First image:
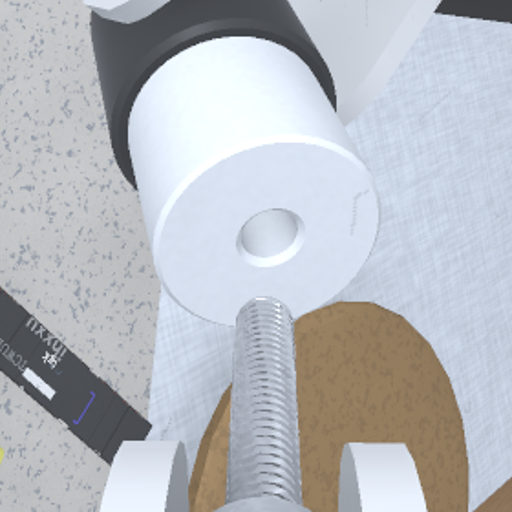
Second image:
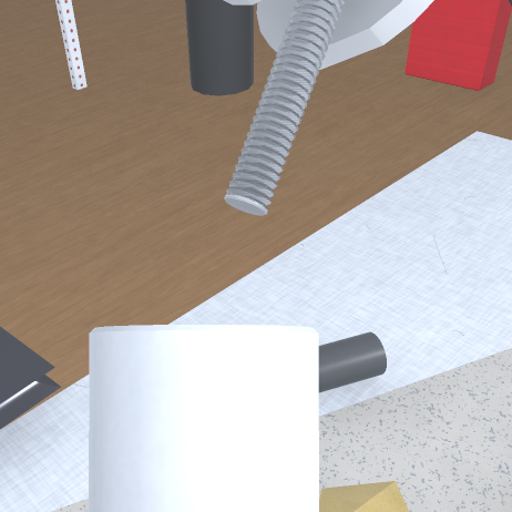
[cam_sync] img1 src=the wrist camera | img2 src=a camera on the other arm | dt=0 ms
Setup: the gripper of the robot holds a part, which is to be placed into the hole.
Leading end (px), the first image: (264, 322)
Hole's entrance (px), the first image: (271, 238)
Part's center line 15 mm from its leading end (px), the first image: (263, 471)
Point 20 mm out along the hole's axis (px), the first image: (353, 451)
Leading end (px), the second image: (245, 207)
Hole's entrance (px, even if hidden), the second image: (203, 328)
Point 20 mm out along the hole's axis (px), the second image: (203, 88)
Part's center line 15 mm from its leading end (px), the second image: (305, 41)
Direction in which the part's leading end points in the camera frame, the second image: [-0.34, 0.94, -0.01]
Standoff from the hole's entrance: 10 mm
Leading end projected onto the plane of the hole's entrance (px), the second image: (245, 329)
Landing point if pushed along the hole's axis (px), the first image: (232, 225)

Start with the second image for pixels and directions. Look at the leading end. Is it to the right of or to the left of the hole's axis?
Right

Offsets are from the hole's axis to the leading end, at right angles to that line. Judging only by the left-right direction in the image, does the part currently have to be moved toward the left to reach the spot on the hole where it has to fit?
Yes

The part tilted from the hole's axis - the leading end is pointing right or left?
Left

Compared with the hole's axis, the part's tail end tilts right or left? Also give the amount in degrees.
Right, 20°

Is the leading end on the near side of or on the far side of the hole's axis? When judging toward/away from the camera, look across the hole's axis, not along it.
Far side

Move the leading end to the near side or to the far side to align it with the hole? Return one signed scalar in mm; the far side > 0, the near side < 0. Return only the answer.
-1
